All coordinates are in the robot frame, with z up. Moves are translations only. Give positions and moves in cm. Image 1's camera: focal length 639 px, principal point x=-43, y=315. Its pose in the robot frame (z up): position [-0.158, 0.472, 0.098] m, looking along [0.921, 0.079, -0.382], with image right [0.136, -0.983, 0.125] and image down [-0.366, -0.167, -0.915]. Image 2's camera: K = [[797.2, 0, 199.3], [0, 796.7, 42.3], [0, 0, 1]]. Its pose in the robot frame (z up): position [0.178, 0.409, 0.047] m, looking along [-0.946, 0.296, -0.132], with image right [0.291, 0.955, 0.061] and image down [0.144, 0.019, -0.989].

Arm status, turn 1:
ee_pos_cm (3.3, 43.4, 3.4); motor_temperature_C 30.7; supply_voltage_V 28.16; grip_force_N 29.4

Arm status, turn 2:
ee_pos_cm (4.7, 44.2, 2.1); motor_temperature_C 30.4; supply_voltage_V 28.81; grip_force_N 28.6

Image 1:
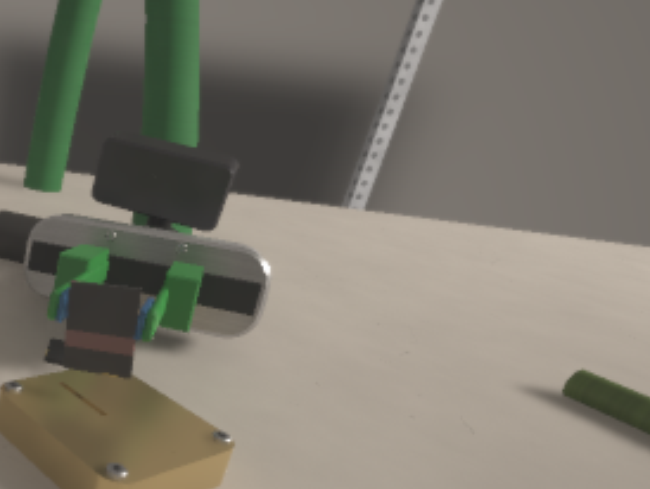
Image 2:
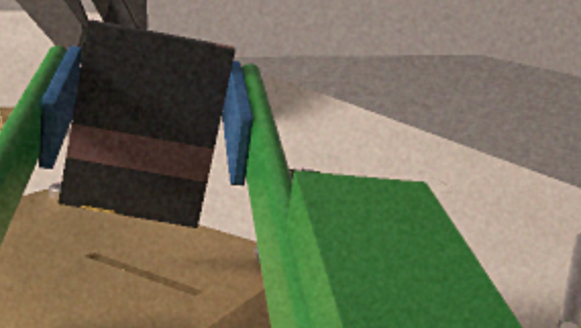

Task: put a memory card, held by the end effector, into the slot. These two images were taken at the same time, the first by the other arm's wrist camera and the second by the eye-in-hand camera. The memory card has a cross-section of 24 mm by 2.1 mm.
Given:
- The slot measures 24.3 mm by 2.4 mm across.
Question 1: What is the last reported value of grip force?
28.6 N

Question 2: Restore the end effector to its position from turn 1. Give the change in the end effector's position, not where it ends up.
(-1.4, -0.8, 1.3)

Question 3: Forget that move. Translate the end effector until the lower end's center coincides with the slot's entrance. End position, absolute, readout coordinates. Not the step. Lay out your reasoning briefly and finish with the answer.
Now at (4.7, 44.2, 2.1)
Move by (0.0, 0.3, -1.1)
x: 4.7 + 0.0 = 4.7
y: 44.2 + 0.3 = 44.5
z: 2.1 - 1.1 = 1.0
So: (4.7, 44.5, 1.0)
